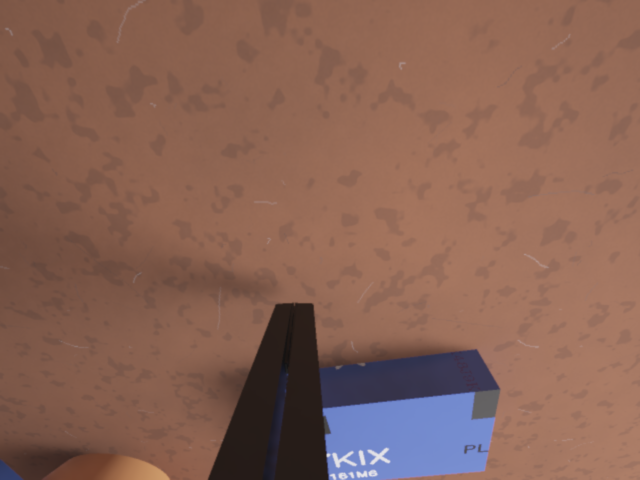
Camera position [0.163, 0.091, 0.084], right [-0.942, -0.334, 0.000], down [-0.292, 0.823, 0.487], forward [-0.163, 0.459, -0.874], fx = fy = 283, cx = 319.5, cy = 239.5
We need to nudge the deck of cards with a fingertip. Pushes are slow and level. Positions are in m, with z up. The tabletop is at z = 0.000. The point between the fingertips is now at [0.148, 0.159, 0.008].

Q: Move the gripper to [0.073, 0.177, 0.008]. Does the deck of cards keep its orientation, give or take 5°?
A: No

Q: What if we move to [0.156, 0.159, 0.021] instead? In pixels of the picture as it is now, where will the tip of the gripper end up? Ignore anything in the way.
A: [269, 329]
